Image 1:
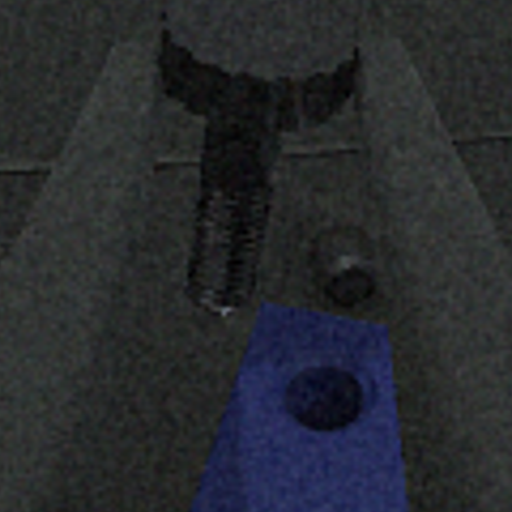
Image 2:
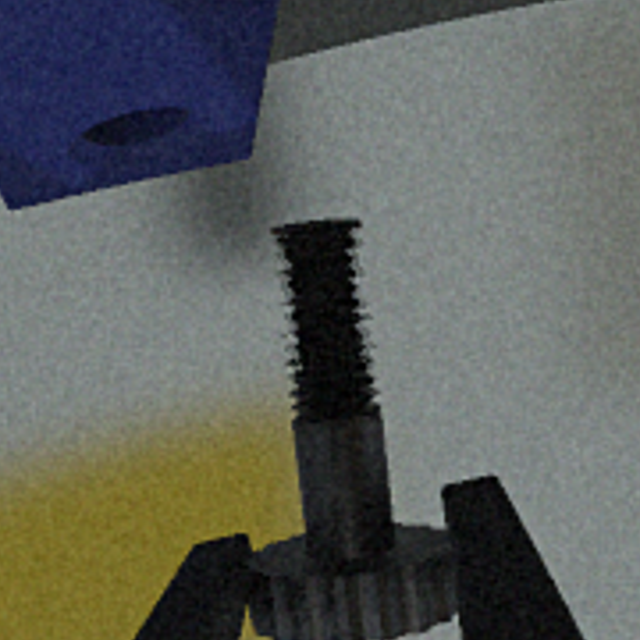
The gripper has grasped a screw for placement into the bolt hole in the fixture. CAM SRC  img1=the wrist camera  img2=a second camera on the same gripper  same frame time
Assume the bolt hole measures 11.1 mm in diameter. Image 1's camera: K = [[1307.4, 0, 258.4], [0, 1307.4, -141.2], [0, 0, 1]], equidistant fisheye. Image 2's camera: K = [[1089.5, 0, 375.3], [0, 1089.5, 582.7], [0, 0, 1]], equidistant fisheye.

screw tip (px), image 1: (218, 291)
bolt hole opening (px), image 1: (324, 391)
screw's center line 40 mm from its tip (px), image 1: (258, 41)
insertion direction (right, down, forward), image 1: [0.00, 0.84, 0.54]
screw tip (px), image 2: (315, 223)
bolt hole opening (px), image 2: (139, 138)
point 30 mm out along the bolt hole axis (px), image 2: (201, 424)
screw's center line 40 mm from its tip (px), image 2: (356, 592)
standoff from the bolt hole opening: 11 mm
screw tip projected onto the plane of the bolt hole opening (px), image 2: (292, 125)
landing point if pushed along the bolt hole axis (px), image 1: (220, 340)

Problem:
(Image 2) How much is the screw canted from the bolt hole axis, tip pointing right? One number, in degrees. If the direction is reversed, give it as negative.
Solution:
6.2

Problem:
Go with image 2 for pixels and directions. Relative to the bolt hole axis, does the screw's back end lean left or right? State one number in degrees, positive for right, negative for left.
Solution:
-6.2

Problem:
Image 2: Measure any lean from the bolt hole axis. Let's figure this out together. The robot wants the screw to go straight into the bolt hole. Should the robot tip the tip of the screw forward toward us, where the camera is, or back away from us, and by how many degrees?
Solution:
Back away from us, 11.4 degrees.

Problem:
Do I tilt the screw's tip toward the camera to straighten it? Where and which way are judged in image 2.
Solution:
No.

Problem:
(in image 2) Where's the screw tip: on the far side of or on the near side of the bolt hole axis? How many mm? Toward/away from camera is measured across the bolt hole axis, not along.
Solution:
far side, 7 mm

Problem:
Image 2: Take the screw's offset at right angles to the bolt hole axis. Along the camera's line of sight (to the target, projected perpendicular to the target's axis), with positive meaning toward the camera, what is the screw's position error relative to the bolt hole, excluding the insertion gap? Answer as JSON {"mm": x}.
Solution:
{"mm": -7}

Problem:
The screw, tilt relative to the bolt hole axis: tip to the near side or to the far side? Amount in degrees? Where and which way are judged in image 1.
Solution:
near side, 10.4°

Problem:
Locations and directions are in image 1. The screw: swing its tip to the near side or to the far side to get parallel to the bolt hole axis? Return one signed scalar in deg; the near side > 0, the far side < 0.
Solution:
-10.4
